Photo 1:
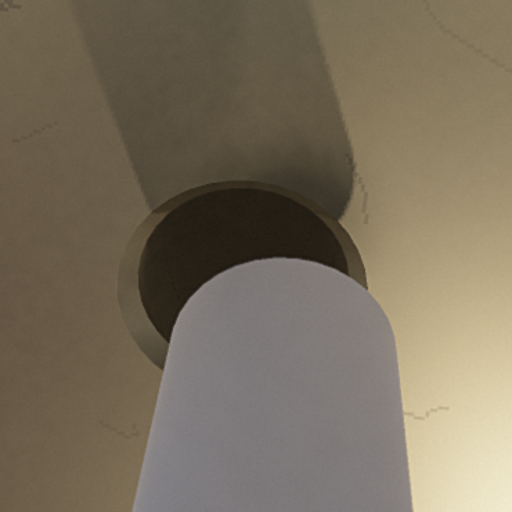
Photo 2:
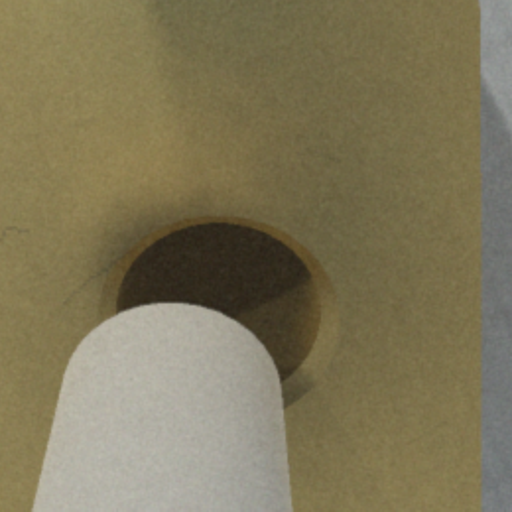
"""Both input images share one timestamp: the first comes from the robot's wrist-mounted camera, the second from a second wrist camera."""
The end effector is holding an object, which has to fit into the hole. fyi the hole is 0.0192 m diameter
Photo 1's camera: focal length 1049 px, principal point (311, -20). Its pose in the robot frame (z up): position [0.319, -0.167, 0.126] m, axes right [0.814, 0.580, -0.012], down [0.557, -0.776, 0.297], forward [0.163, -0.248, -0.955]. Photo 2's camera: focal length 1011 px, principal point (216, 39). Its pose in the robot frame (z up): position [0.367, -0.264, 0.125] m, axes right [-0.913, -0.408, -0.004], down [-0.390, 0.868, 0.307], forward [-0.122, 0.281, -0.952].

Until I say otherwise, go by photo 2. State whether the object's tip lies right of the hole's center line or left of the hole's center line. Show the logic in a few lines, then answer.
Leading end at (172, 395), hole at (218, 324)
Gap along the axis ≈ 8.9 mm
Pushed straight in, it lands at (176, 333)
Its miss has a component of 41.5 px left
Scale that way ≈ 10.88 px/mm
Offset = 41.5 / 10.88 = 3.8 mm
Answer: Left
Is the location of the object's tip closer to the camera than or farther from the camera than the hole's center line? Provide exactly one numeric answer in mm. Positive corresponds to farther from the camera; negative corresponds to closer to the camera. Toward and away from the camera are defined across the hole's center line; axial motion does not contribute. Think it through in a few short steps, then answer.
Photo 2: leading end at (172, 395), hole at (218, 324)
Photo 1: leading end at (283, 354), hole at (242, 292)
Let g be the gap along the axis, d the offset away from photo 2's camera, and s the offset to the right in photo 2
s ≈ -3.8 mm
In photo 2 it looks 5.8 mm out along the axis: 0.55 g + 0.83 d + 0.03 s = 5.8
In photo 1 it looks 4.4 mm out along the axis: 0.56 g - 0.82 d - 0.09 s = 4.4
Solving: g = 9.0 mm, d = 1.2 mm
Answer: 1.2
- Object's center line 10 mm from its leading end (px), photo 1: (278, 443)
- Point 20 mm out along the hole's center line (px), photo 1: (221, 457)
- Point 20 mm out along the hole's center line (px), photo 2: (217, 482)
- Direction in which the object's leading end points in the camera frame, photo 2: [0.00, -0.31, 0.95]
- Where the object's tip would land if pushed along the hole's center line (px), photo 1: (287, 290)
